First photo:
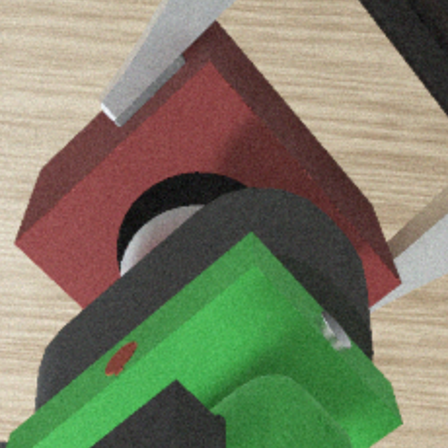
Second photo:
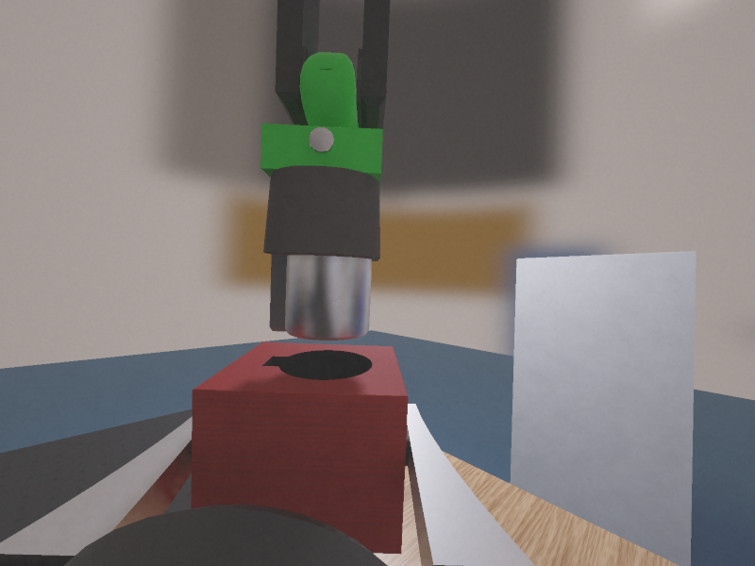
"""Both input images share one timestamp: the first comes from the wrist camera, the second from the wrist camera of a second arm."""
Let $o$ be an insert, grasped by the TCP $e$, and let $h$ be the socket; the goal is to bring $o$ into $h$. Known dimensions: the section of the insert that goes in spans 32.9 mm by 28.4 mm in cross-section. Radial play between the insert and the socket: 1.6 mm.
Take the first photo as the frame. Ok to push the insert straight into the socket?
Yes. It's lined up and straight, so slide it straight in.
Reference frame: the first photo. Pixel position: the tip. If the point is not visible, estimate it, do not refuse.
(198, 277)
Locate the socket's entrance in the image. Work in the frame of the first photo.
(199, 253)
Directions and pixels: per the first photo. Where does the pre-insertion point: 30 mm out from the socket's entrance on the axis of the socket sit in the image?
(199, 323)
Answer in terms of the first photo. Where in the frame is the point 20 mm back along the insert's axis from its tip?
(198, 327)
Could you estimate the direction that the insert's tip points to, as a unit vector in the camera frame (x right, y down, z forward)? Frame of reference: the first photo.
[-0.01, -0.55, 0.83]
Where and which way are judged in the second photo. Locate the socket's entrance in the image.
(326, 362)
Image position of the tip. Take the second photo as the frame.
(327, 331)
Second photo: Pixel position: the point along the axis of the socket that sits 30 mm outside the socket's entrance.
(329, 275)
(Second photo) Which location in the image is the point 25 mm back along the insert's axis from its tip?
(330, 258)
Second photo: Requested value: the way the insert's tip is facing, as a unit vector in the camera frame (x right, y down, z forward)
[-0.04, 1.00, 0.04]
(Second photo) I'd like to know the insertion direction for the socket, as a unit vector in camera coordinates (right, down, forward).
[-0.04, 1.00, 0.04]
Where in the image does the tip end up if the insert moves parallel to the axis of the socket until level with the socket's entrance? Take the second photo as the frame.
(326, 362)
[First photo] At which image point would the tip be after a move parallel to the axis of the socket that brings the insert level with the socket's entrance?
(198, 253)
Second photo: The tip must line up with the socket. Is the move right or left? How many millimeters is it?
0.0 mm
